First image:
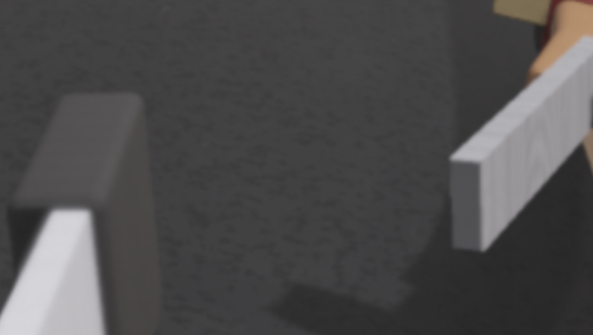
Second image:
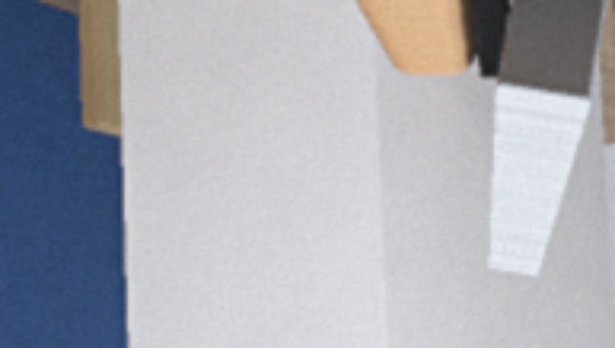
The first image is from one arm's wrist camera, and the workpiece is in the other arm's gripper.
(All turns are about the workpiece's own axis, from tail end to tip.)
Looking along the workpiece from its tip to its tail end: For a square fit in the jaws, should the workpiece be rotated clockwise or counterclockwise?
Clockwise
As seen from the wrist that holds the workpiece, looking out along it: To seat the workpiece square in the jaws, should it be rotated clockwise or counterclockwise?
Counterclockwise
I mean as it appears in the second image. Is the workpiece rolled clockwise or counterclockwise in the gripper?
Clockwise
